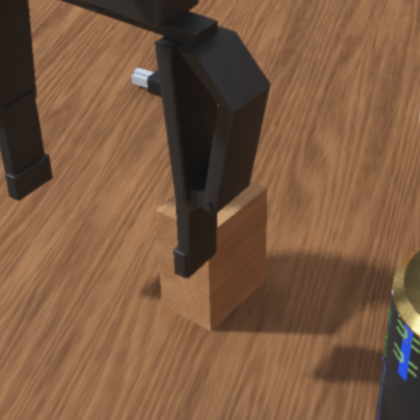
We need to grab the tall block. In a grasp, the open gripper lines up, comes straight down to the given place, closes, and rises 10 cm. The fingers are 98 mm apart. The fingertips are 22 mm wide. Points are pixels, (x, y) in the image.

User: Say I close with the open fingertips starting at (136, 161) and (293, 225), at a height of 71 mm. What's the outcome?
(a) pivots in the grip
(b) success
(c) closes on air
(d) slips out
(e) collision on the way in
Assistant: c
